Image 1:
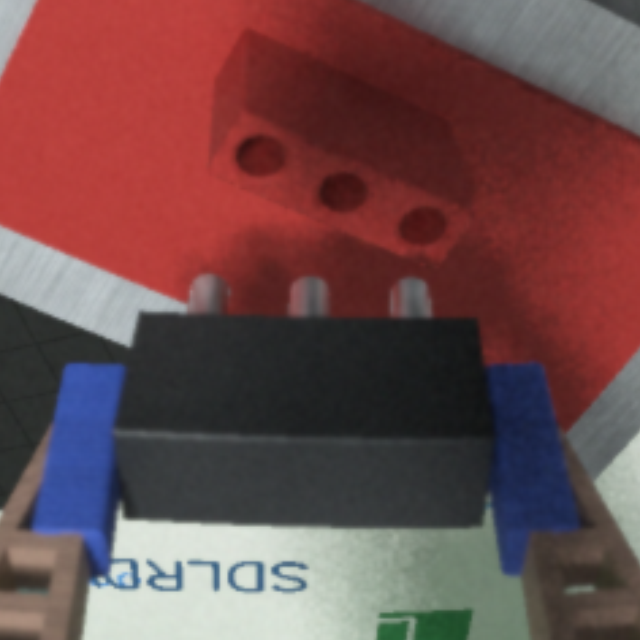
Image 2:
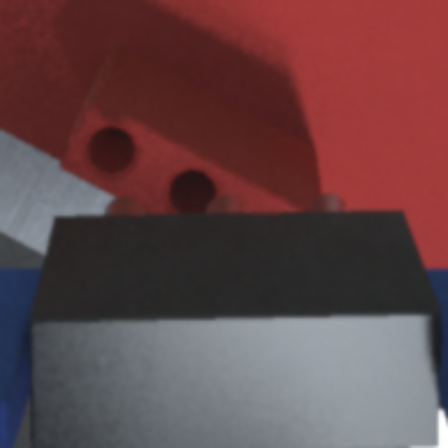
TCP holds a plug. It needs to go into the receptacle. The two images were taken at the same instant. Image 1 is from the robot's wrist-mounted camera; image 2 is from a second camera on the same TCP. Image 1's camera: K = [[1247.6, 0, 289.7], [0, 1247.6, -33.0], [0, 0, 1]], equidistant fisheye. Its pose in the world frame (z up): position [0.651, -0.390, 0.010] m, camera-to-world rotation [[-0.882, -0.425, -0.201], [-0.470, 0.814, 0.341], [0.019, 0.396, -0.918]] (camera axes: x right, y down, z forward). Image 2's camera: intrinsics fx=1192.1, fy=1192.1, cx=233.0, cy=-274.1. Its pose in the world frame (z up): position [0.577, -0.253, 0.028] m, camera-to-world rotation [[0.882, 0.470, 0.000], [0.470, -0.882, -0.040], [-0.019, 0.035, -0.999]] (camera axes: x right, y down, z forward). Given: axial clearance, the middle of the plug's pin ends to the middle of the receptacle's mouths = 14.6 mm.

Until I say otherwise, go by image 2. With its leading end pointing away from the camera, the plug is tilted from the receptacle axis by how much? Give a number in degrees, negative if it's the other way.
-1
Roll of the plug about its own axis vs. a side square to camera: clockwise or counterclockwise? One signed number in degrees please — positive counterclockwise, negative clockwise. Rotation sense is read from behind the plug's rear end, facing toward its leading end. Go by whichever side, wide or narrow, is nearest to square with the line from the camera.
-3
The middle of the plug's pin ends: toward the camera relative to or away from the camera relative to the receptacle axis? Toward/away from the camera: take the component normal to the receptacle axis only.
Toward
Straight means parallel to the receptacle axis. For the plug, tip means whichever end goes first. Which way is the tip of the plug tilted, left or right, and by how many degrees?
Left, 3 degrees
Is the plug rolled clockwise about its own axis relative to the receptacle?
No
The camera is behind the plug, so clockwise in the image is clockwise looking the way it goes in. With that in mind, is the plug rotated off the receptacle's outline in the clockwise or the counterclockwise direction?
It's rotated off in the counterclockwise direction.
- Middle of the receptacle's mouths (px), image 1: (343, 196)
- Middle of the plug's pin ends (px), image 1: (310, 292)
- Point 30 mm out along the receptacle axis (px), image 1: (358, 348)
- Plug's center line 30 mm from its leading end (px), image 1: (303, 466)
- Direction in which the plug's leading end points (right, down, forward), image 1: [0.04, -0.37, 0.93]
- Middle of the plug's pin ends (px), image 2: (226, 214)
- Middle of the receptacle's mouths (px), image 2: (192, 195)
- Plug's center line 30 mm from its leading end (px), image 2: (235, 367)
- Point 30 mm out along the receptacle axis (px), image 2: (176, 318)
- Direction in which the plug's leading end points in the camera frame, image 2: [-0.04, -0.06, 1.00]
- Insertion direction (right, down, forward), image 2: [0.02, -0.04, 1.00]
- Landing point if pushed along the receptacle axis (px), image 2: (228, 164)
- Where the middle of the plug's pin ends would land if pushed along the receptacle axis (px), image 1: (306, 223)
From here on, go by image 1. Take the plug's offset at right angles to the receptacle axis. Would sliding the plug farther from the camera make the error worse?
Yes
